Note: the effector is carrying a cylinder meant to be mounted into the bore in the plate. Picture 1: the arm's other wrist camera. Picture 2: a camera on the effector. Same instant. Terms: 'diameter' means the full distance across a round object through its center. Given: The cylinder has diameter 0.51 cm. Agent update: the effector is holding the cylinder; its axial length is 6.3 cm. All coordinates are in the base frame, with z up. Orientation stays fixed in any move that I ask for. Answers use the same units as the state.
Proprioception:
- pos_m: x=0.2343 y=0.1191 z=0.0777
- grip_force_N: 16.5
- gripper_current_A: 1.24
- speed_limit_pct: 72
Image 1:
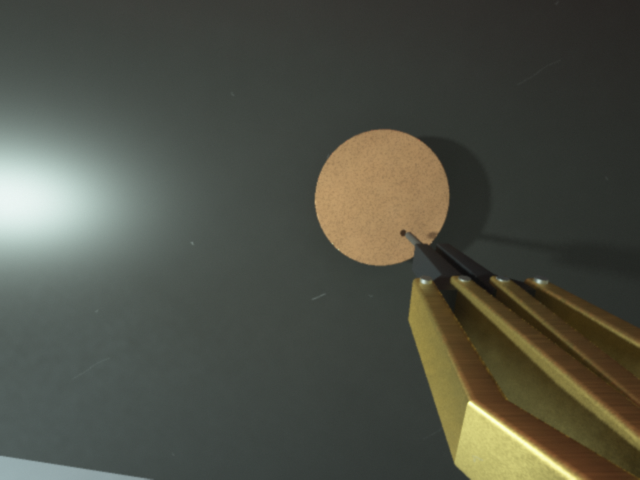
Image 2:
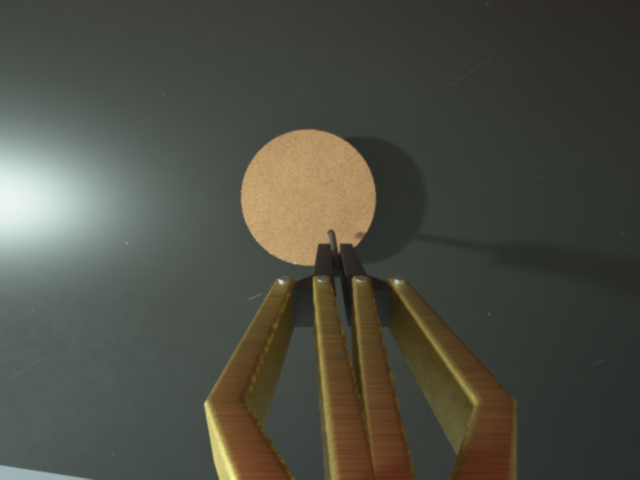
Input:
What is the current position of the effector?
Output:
x=0.2343 y=0.1191 z=0.0777
